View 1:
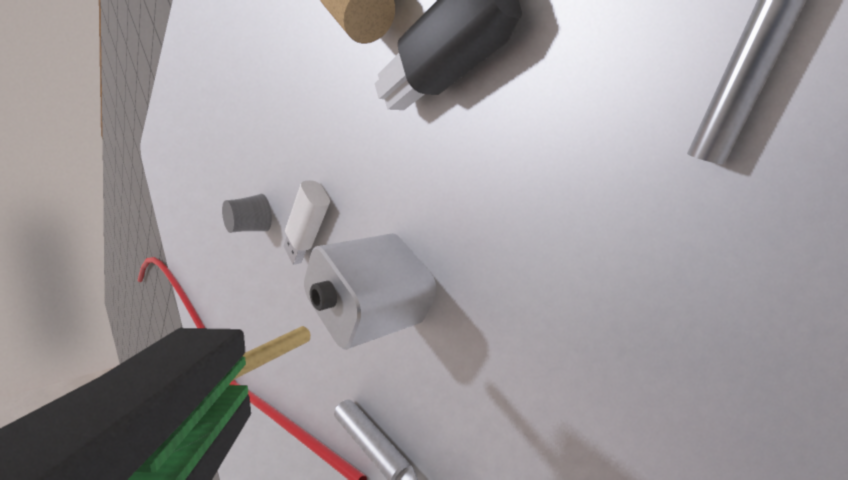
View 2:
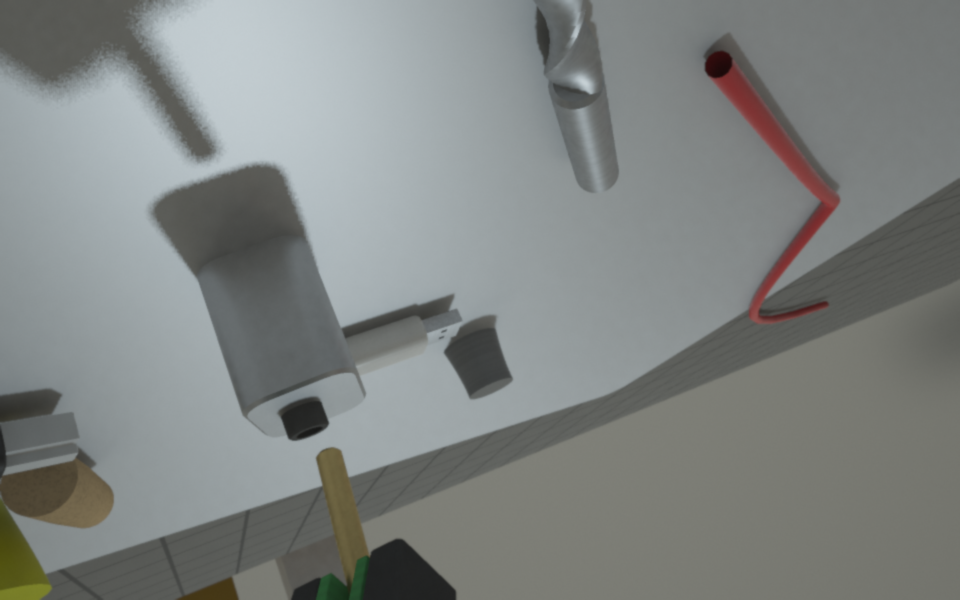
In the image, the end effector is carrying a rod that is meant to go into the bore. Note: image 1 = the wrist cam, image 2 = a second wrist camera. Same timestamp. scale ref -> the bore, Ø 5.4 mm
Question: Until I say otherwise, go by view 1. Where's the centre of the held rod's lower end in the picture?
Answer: [306, 333]
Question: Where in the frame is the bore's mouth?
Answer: [315, 297]
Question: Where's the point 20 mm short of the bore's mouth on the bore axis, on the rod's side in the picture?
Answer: [249, 314]
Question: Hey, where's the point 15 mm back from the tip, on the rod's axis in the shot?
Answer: [260, 355]
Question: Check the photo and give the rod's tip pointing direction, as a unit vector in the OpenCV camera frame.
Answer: [0.58, -0.22, 0.79]
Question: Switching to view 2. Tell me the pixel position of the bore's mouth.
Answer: [309, 432]
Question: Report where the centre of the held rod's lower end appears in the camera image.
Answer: [327, 451]
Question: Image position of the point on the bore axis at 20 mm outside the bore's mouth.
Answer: [344, 529]
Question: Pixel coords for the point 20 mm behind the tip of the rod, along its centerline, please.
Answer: [355, 557]
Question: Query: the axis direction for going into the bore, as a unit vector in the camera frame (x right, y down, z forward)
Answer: [-0.40, -0.86, 0.31]
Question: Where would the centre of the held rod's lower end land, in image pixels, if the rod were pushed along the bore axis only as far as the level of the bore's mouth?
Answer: [315, 417]
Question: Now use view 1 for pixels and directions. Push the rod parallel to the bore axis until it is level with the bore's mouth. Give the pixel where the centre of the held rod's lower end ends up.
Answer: [328, 326]
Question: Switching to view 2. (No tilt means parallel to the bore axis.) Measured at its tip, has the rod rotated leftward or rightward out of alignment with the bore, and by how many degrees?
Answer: Rightward, 5°
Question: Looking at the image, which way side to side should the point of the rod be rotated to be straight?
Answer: Left
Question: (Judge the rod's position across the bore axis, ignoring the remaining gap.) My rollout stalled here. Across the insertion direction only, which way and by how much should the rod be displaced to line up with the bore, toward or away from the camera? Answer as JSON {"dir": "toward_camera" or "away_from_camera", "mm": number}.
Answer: {"dir": "away_from_camera", "mm": 9.6}
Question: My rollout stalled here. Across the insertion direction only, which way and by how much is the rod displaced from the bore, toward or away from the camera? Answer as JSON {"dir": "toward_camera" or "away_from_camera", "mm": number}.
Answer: {"dir": "toward_camera", "mm": 9.6}
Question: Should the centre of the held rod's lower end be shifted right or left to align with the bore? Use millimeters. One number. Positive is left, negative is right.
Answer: +2.0
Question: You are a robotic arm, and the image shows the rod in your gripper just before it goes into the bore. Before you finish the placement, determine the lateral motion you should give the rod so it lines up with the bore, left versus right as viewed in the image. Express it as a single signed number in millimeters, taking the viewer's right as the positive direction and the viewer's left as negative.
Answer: -2.0 mm
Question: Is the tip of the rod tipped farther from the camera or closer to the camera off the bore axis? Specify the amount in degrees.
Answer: Farther, 12°
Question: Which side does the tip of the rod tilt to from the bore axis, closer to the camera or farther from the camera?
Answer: Farther
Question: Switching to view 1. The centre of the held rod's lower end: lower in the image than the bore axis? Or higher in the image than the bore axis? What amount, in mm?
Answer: Lower, 9.2 mm
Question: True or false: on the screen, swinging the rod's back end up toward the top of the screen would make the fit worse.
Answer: False
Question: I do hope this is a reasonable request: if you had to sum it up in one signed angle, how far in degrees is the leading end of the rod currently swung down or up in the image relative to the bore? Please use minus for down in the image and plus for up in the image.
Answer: +7°
